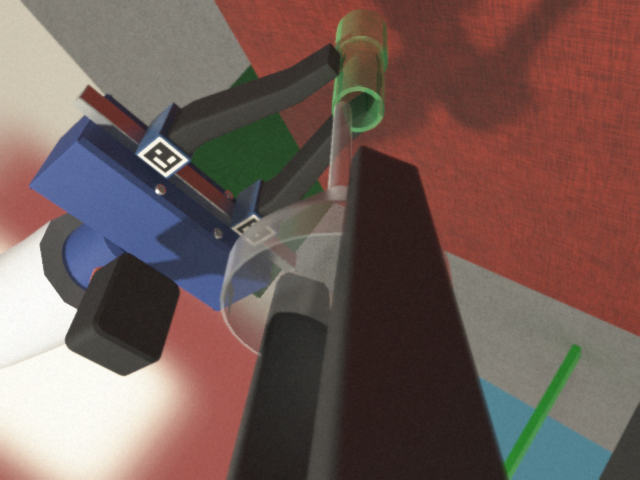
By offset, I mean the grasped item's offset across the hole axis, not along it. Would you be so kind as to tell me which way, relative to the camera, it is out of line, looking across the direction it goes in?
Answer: Toward the camera
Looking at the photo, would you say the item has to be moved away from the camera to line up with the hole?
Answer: Yes
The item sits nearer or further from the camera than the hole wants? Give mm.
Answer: Nearer, 1.2 mm.
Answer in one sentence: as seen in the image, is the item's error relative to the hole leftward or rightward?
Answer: Its error is leftward.
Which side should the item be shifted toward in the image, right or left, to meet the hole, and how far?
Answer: Right, 5.4 mm
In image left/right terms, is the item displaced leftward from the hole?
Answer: Yes
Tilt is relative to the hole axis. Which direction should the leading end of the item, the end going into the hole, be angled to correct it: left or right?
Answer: right
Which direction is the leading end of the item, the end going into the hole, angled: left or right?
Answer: left
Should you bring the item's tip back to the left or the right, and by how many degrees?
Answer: The right, 1.8°
